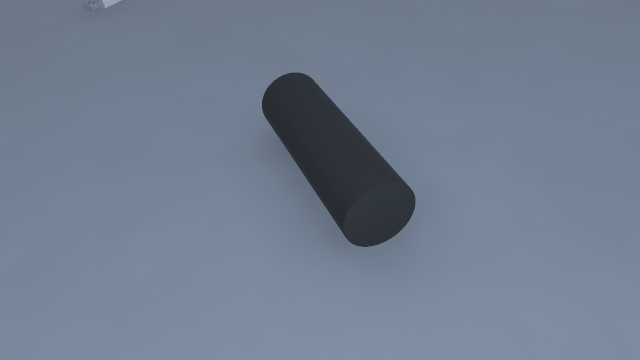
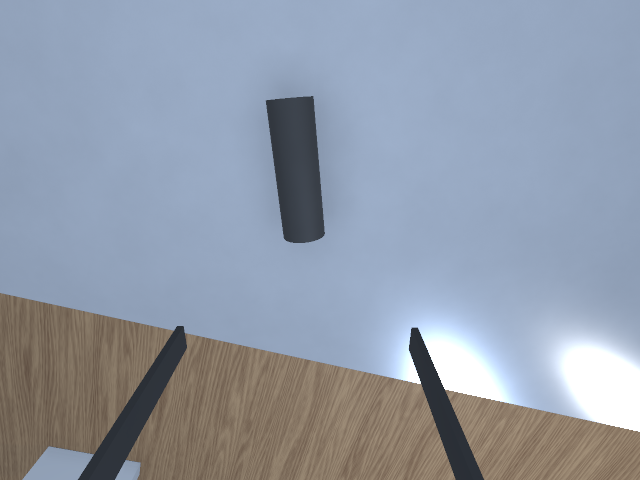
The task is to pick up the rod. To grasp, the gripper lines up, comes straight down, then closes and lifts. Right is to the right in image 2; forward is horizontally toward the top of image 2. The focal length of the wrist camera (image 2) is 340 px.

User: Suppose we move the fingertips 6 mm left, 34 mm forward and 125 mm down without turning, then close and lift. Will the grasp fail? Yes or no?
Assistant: Yes

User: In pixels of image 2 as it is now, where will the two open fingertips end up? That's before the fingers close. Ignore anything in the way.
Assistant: [230, 200] and [368, 201]

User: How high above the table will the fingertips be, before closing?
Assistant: 29 mm
